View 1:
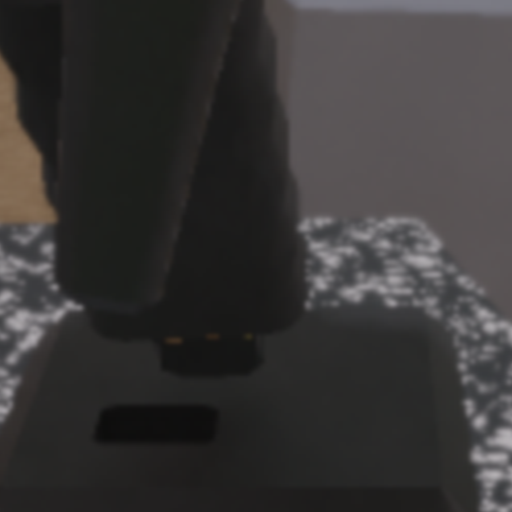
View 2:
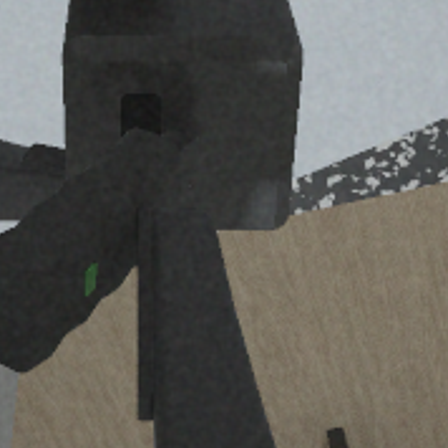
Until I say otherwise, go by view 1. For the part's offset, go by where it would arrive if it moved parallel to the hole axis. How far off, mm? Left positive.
-3.6 mm

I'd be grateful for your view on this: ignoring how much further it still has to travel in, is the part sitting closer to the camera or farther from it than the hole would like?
farther

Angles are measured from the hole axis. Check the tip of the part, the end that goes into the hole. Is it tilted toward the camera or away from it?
Away from it

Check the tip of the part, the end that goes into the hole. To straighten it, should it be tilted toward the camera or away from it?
Toward the camera

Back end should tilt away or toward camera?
away

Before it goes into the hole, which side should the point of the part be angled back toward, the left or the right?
It should be angled back toward the left.
